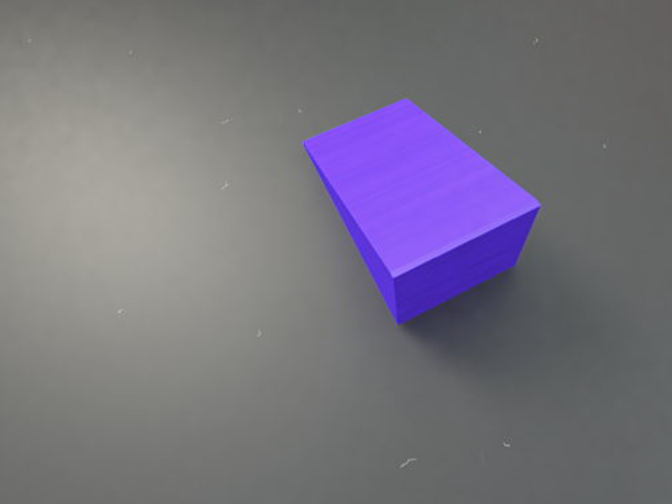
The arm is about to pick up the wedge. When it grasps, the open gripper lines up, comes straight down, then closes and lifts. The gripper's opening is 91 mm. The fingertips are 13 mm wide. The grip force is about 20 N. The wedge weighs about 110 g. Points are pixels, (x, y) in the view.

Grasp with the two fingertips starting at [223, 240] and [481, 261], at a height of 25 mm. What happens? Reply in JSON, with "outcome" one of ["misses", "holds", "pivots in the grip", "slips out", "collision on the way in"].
{"outcome": "collision on the way in"}
